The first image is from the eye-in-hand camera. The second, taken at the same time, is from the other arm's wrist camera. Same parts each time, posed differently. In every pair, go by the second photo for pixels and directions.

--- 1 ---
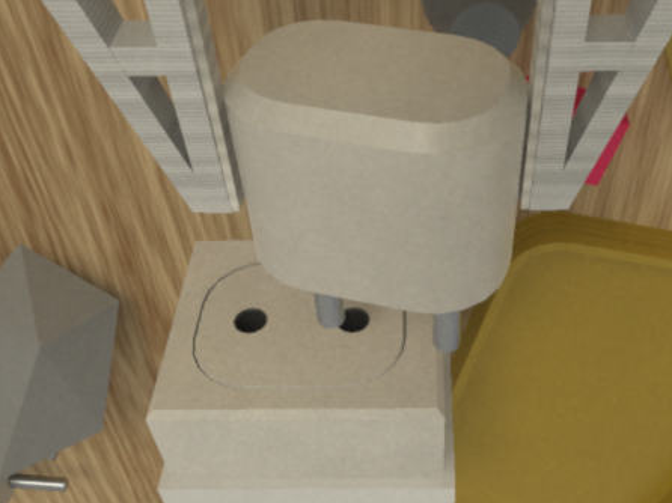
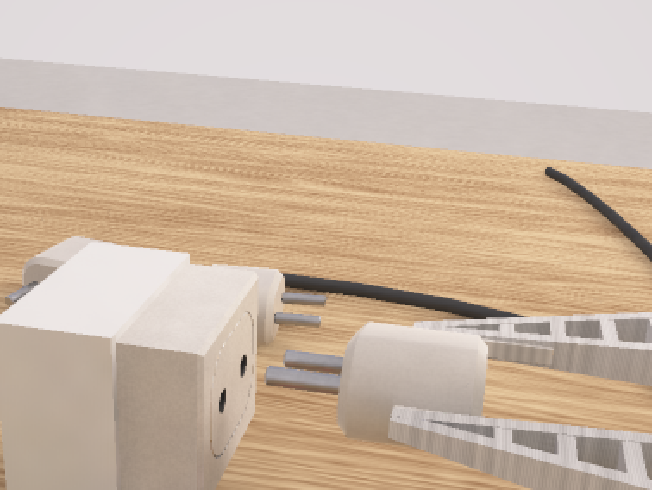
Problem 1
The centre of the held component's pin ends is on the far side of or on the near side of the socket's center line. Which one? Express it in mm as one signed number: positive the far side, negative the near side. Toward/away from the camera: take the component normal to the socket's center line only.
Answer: -22.3
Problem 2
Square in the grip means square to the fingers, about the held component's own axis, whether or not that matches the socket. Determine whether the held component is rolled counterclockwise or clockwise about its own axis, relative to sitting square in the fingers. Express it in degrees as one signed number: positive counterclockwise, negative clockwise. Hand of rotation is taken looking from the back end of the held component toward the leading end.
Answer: -15
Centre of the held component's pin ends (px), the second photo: [275, 366]
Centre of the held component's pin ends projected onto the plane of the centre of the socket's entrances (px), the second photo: [213, 358]
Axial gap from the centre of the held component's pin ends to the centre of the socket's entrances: 14.9 mm

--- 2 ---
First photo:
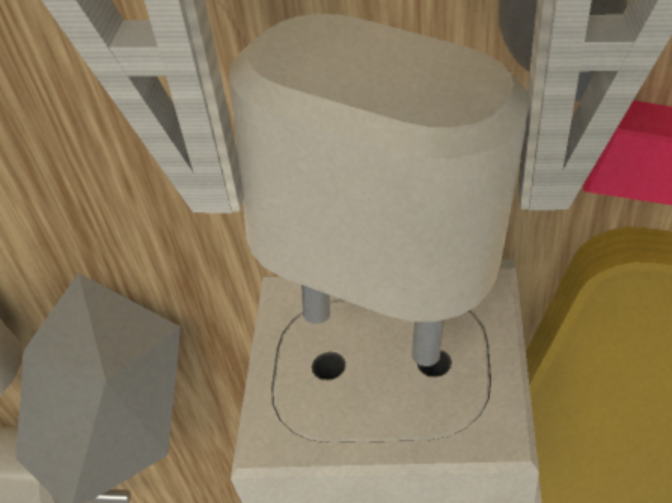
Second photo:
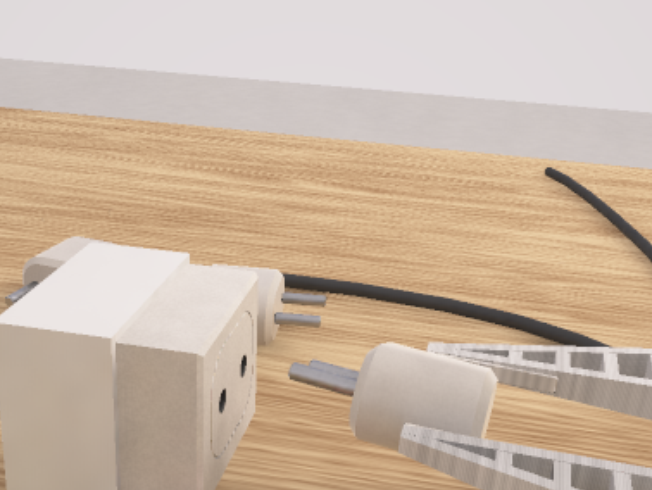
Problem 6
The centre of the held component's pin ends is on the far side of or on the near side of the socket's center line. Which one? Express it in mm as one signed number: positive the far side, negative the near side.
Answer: -3.0
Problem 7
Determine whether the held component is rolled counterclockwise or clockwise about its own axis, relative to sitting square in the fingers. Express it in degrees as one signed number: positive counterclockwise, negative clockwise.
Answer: -24
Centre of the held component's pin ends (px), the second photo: [300, 368]
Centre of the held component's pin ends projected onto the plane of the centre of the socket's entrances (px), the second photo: [233, 359]
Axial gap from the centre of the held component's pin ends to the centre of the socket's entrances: 17.3 mm

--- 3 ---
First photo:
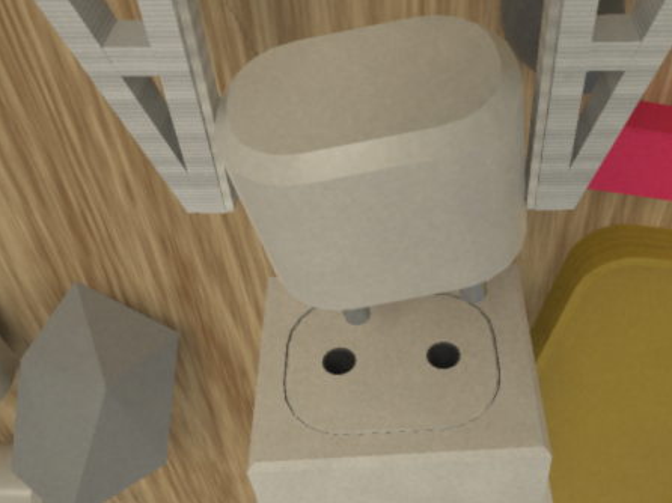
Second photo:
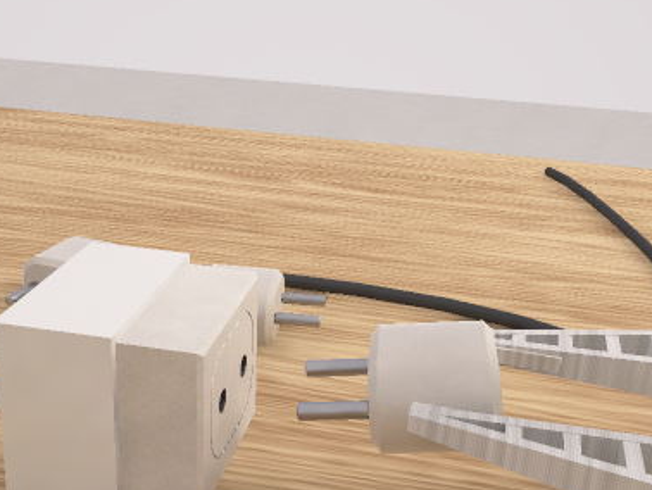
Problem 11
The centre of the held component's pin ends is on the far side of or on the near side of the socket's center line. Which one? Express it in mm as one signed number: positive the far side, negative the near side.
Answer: -6.0
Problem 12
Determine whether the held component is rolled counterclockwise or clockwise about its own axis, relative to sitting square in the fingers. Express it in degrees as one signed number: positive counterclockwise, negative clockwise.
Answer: 8
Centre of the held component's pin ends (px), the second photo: [301, 389]
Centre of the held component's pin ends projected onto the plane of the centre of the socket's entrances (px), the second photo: [228, 379]
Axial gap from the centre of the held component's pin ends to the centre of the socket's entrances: 18.9 mm

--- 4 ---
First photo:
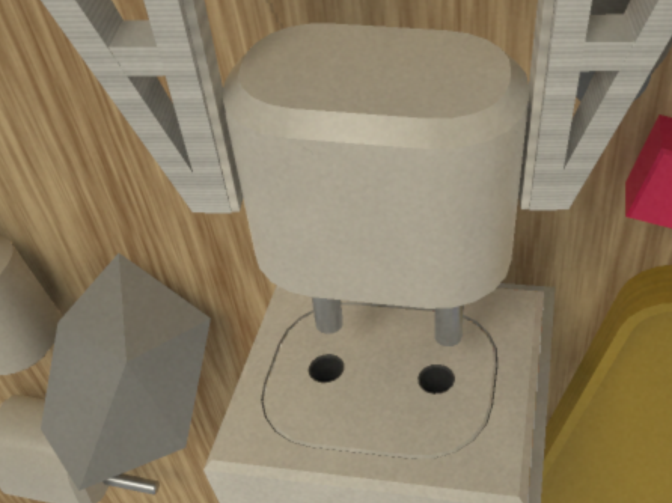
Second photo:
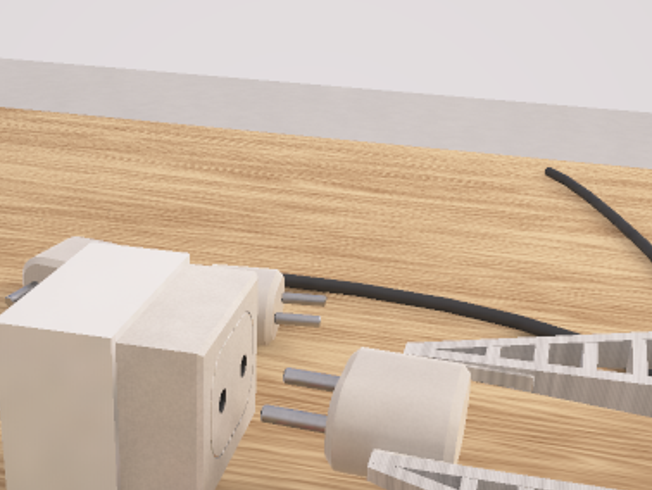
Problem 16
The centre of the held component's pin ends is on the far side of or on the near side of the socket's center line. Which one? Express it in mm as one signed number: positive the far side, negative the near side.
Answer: -2.1
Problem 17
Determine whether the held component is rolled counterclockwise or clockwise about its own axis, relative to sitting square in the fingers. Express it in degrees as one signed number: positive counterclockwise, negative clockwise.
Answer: -8
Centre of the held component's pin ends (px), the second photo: [273, 393]
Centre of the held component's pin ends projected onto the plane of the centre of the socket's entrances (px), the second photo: [230, 387]
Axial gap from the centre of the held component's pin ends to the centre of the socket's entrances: 11.2 mm
